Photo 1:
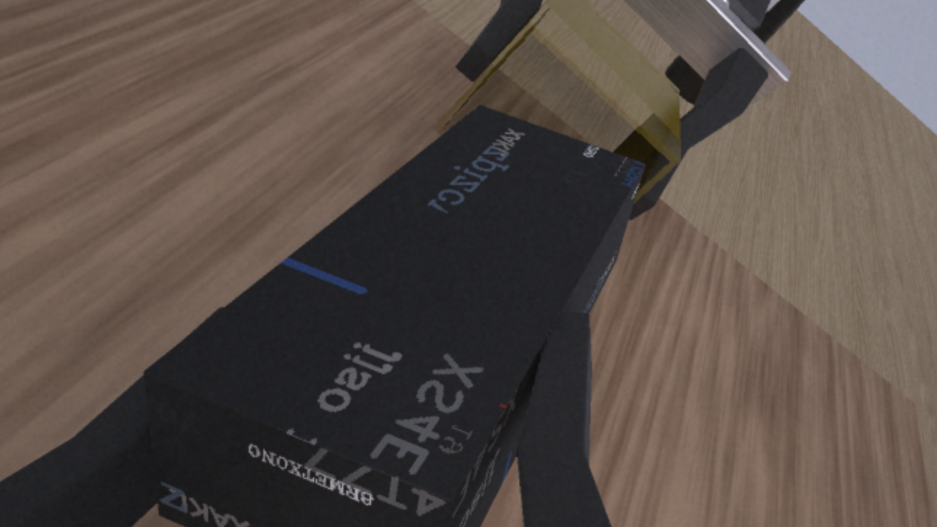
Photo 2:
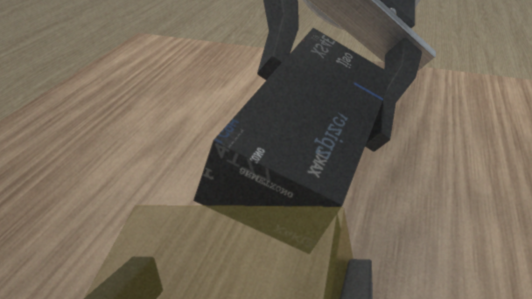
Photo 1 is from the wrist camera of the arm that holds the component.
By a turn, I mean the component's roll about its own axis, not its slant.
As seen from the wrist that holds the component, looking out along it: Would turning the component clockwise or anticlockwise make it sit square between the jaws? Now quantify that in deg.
16 degrees anticlockwise

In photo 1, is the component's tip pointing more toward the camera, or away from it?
Away
